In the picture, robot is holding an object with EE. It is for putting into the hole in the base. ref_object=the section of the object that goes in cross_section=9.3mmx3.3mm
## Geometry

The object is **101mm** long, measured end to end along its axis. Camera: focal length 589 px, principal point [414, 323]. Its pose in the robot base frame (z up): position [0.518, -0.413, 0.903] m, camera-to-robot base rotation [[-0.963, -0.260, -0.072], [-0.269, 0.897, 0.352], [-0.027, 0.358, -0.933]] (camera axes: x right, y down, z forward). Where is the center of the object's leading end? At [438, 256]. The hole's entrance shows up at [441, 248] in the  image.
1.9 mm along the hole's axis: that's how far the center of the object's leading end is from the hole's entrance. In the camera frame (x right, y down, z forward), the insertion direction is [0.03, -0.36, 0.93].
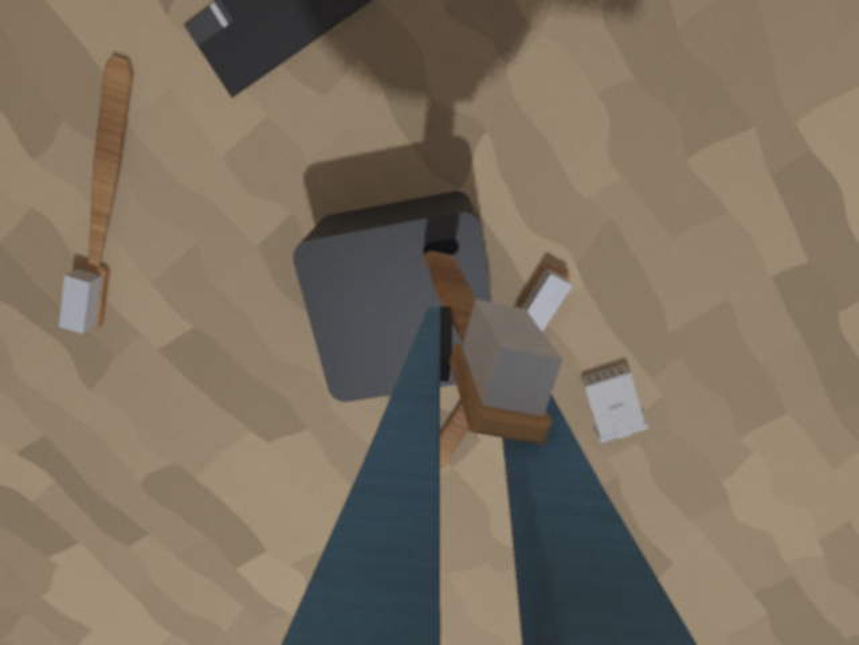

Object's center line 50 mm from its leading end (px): [461, 310]
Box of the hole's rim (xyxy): [423, 238, 459, 258]
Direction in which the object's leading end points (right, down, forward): [-0.06, -0.35, 0.94]
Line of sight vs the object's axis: 15°
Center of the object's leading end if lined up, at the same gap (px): [441, 250]
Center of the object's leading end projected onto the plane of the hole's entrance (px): [438, 254]
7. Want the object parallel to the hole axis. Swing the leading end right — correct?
Yes
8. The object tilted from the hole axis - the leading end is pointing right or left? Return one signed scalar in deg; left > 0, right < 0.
5
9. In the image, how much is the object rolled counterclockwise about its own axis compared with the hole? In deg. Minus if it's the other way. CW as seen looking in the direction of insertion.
-24
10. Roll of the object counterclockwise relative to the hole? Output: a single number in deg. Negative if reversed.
-24
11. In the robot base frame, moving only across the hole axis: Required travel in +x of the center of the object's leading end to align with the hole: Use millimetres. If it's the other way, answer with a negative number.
-0.2
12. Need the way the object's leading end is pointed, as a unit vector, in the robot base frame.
[0.08, 0.04, -1.00]
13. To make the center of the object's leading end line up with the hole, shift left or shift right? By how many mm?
Right, 0.7 mm
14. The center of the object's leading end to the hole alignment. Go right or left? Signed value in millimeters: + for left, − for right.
-0.7
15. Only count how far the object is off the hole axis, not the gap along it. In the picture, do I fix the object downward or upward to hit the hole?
Fix it upward in the picture.
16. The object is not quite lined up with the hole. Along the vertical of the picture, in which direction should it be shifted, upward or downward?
Upward
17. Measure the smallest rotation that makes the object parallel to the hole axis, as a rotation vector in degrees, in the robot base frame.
[-2, 5, 0]
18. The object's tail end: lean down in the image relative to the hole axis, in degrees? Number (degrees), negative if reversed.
-1
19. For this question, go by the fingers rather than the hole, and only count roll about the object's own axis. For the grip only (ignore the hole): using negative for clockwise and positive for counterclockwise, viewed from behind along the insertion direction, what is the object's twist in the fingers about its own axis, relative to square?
-7°
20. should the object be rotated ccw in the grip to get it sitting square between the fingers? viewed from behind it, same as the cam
yes
